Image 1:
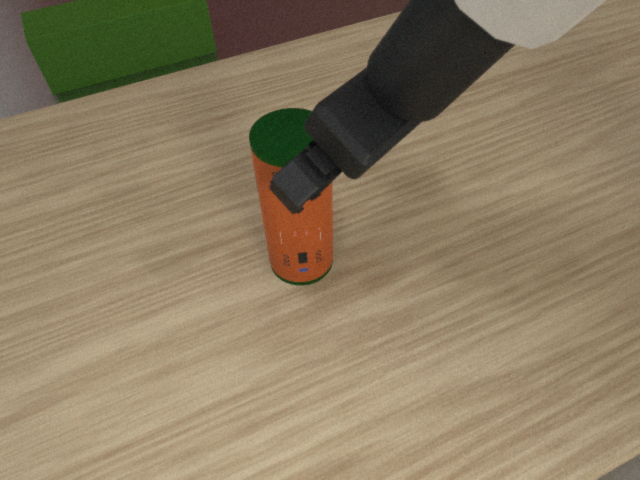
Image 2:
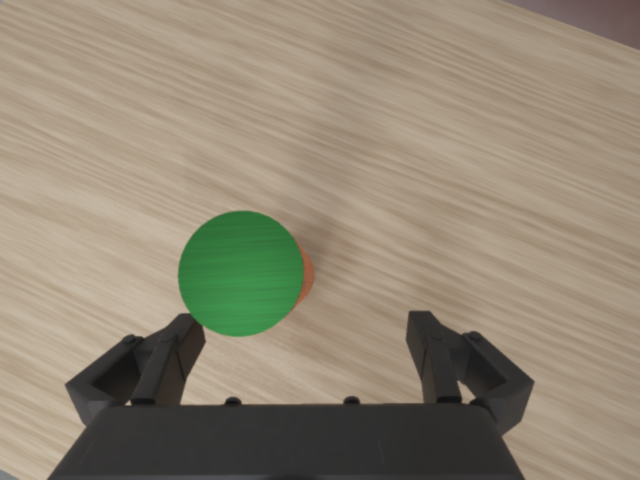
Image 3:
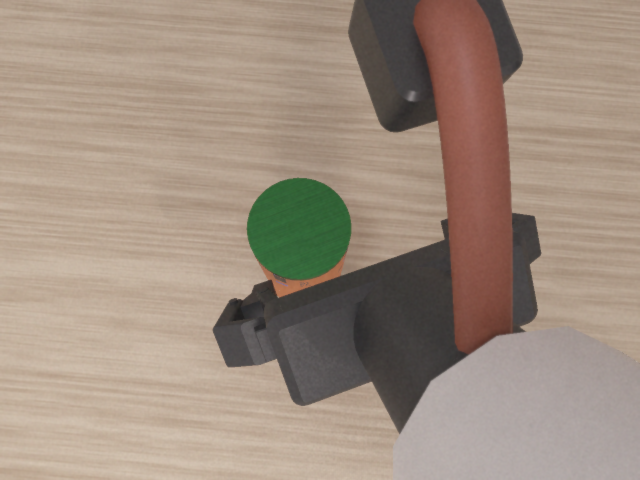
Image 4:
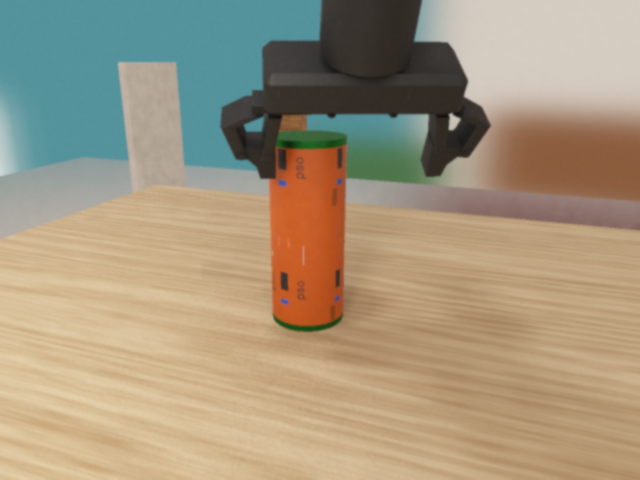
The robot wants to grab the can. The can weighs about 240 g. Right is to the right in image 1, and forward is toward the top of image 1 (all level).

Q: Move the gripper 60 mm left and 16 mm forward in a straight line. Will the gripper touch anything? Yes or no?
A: No
